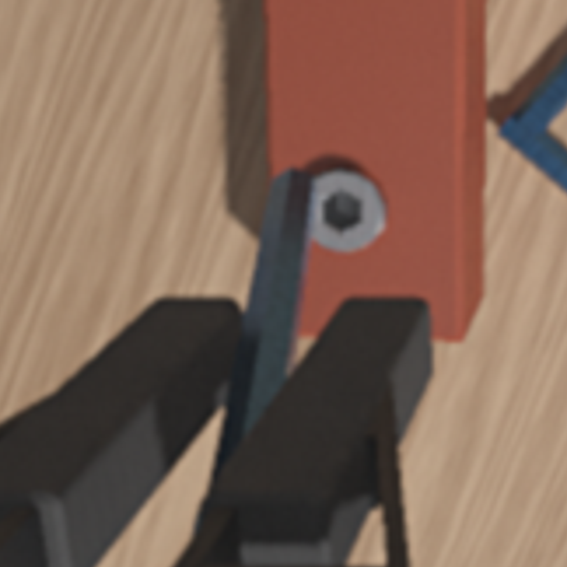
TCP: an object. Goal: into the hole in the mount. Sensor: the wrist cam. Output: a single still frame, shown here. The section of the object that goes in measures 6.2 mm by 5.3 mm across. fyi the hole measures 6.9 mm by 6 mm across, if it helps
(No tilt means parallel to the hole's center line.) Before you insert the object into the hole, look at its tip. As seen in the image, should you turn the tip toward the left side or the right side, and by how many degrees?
The right side, 12 degrees
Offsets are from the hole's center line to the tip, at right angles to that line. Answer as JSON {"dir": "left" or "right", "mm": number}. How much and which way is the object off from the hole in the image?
{"dir": "right", "mm": 2.0}
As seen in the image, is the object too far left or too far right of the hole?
Too far right
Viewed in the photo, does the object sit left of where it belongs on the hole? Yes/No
No
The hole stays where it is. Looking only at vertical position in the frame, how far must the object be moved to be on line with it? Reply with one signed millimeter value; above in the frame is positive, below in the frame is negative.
-11.2 mm
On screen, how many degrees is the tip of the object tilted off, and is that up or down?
13°, up
